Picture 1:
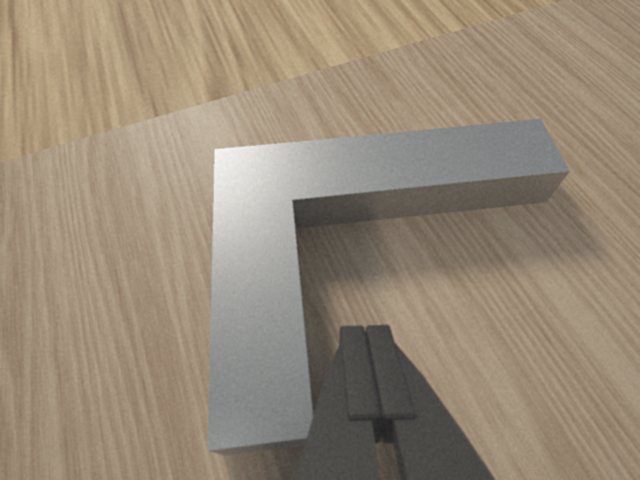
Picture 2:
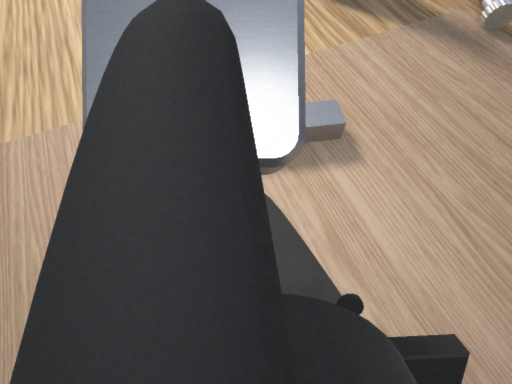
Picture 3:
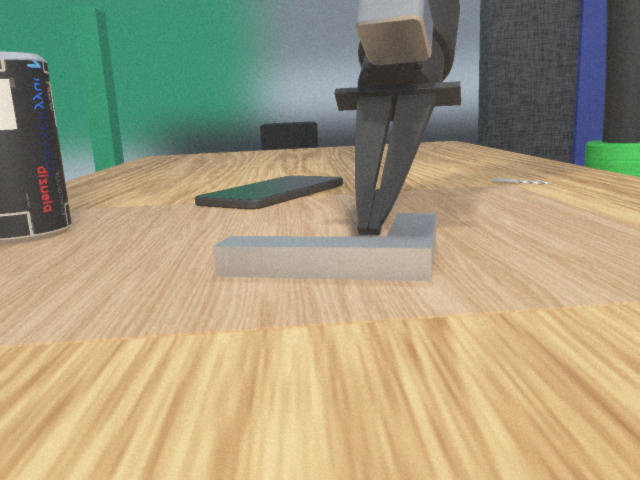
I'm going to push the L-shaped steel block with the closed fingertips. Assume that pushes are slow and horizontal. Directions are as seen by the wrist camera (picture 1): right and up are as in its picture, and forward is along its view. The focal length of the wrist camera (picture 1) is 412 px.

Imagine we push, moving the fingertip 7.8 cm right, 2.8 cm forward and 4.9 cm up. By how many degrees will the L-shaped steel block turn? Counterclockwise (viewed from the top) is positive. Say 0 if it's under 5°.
0

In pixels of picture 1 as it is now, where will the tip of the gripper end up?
[601, 161]

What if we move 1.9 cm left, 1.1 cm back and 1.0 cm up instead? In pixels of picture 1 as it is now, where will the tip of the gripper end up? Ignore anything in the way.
[287, 304]

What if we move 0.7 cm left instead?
[337, 336]

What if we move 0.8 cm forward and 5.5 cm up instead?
[361, 126]
